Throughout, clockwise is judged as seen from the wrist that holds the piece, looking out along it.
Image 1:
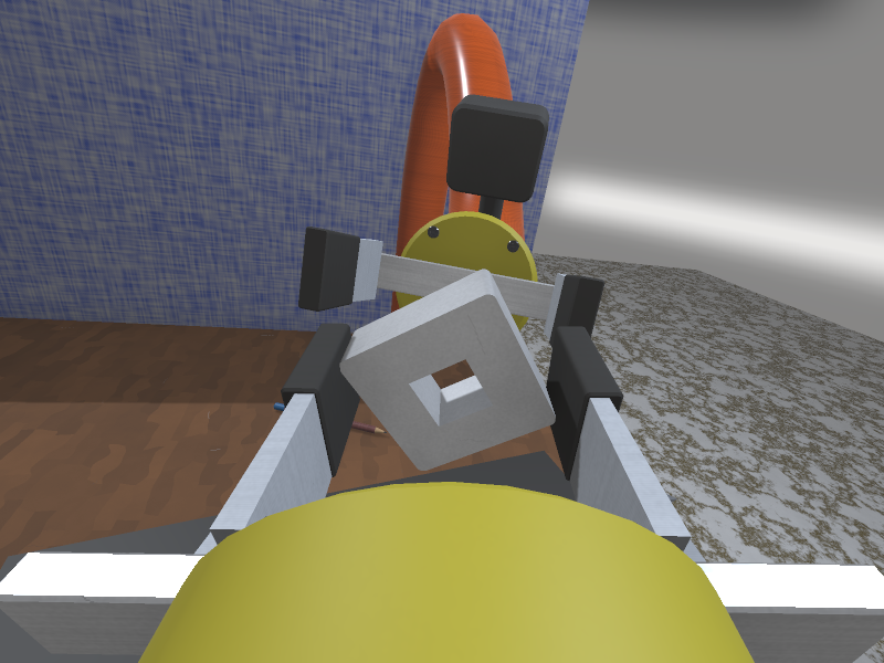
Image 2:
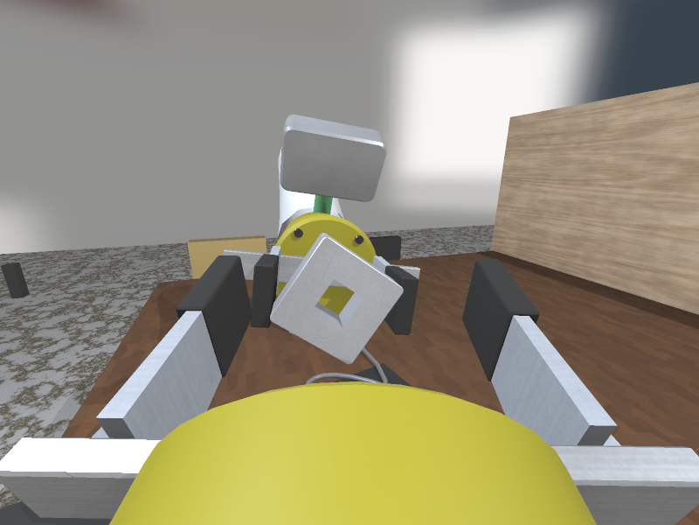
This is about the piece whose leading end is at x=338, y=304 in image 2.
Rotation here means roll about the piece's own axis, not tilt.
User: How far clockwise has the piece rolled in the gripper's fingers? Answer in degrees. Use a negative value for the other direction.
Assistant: -28.0

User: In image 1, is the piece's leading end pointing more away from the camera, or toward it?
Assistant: Away

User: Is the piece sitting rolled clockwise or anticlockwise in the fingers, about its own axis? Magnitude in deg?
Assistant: 28.0° anticlockwise
